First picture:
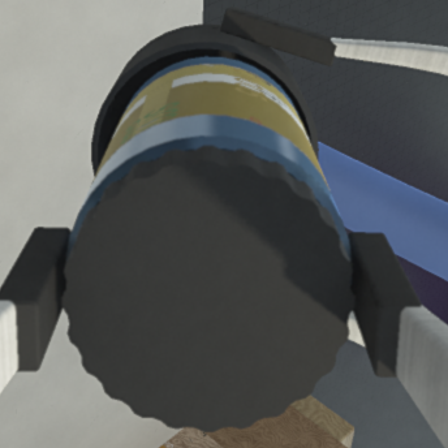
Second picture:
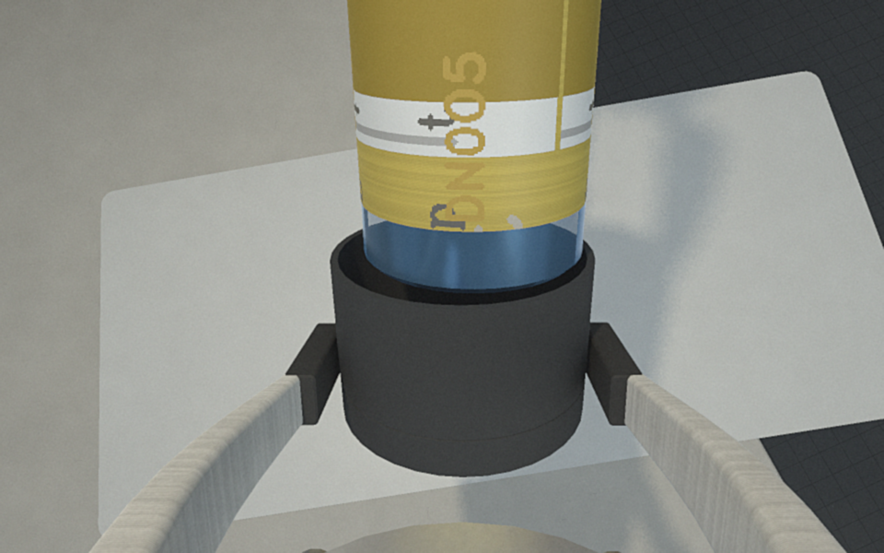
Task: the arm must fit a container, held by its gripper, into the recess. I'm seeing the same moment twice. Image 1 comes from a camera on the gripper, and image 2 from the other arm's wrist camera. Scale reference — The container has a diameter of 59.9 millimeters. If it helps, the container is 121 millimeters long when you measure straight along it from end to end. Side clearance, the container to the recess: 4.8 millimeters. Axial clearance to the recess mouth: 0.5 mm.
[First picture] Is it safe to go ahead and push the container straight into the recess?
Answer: Yes. It's lined up and straight, so slide it straight in.
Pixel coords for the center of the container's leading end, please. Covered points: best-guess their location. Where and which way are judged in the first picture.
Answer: (210, 148)
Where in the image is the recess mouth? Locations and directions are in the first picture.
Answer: (204, 155)
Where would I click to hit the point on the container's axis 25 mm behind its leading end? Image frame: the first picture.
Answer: (210, 169)
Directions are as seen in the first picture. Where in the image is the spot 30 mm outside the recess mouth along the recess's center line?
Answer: (203, 182)
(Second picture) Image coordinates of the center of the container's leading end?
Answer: (472, 250)
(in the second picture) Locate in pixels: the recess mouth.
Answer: (461, 251)
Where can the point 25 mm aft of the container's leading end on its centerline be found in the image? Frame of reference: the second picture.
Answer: (472, 162)
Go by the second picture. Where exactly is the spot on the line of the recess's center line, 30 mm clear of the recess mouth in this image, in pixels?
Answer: (461, 144)
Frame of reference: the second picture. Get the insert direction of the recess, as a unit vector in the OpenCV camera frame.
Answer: [0.02, 0.92, 0.40]
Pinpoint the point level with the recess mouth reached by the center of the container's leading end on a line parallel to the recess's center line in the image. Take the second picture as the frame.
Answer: (472, 252)
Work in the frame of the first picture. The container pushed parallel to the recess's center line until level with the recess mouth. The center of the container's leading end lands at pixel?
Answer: (210, 148)
